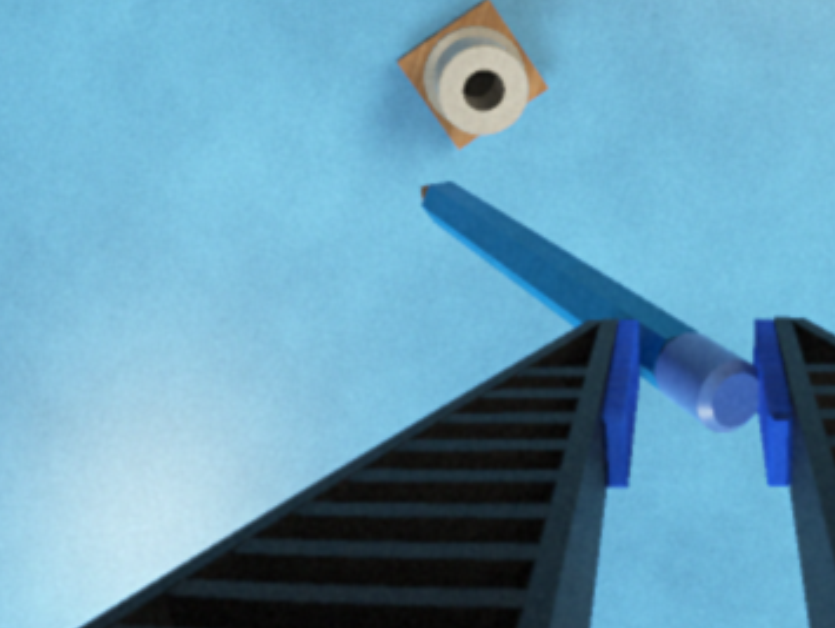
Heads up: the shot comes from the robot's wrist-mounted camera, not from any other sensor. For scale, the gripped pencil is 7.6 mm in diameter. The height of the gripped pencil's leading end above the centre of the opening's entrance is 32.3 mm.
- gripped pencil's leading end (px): [421, 187]
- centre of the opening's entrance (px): [483, 90]
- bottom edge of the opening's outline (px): [484, 111]
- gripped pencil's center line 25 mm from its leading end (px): [465, 217]
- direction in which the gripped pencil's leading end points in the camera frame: [-0.48, -0.33, 0.81]
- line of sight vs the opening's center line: 9 deg
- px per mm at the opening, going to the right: 4.8
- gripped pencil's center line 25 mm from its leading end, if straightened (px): [427, 221]
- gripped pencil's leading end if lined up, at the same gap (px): [499, 114]
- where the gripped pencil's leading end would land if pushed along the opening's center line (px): [416, 154]

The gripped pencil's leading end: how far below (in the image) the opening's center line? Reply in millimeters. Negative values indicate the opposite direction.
12

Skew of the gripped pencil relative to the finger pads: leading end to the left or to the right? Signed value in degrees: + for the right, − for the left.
-30

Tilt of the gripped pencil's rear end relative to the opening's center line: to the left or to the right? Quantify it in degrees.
14 deg right

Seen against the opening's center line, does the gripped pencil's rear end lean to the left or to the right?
right
